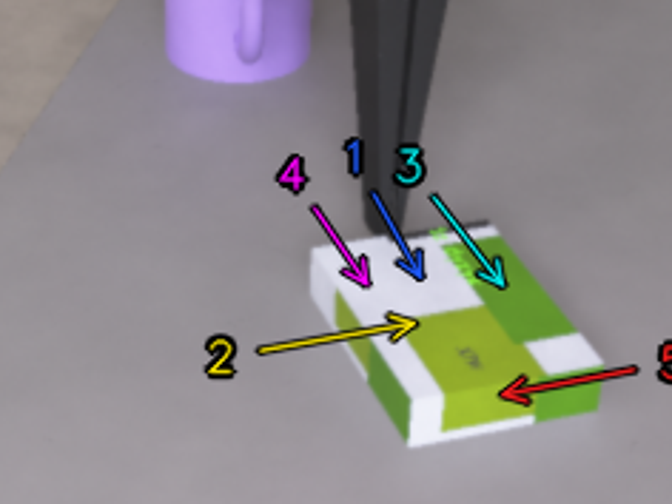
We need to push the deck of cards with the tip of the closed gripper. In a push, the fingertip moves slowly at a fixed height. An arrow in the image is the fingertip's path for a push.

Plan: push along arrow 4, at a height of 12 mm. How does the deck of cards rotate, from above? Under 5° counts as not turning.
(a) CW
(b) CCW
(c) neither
b
